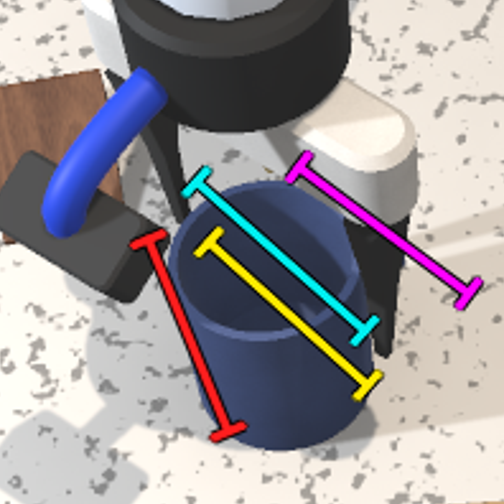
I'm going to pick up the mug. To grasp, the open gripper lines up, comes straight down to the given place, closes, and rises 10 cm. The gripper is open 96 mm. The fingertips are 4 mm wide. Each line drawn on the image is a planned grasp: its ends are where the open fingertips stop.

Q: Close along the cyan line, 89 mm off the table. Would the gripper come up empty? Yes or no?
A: Yes
